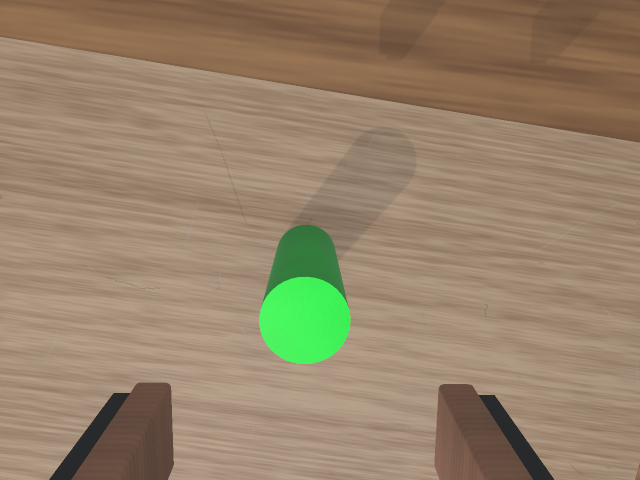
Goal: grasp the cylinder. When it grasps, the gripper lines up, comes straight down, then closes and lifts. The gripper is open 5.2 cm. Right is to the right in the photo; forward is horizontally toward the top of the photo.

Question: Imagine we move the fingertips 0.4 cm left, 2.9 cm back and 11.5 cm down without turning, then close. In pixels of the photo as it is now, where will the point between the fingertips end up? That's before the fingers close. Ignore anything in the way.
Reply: (297, 348)

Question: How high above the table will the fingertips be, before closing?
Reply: 9.1 cm

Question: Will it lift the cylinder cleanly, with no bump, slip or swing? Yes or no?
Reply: No

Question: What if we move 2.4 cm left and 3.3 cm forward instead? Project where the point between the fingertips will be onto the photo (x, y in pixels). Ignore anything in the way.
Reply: (177, 264)

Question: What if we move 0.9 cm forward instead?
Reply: (304, 385)

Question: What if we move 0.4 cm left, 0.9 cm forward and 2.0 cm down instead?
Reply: (289, 347)
